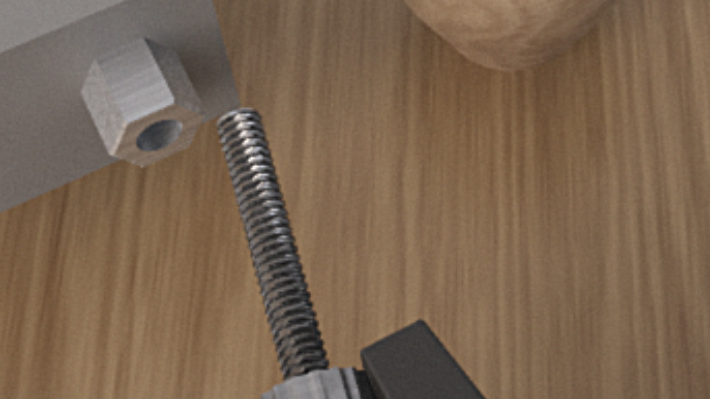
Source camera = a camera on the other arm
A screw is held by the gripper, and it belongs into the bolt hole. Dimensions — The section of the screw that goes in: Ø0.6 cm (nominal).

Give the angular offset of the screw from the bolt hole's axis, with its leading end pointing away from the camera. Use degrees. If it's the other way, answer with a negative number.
-3
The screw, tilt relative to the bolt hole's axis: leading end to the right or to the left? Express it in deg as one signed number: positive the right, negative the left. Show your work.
Leading end at [238, 119]
30 mm back along its center line: [295, 329]
If it were straight, that would be at [336, 307]
The difference has a component of 47.1 px to the left
At about 8.43 px/mm, that's 47.1 / 8.43 = 5.6 mm
Its tail end leans asin(5.6 / 30) = 11° that way, so its leading end points to the right
Answer: 11
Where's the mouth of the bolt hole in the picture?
[159, 135]
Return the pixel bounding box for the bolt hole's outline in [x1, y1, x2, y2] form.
[136, 119, 182, 151]
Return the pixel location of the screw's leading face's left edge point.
[216, 125]
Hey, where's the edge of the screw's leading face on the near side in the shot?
[233, 108]
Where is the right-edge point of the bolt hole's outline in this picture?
[181, 124]
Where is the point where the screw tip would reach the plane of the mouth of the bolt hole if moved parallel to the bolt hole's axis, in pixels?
[230, 103]
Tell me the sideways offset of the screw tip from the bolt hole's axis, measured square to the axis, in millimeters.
10.0 mm
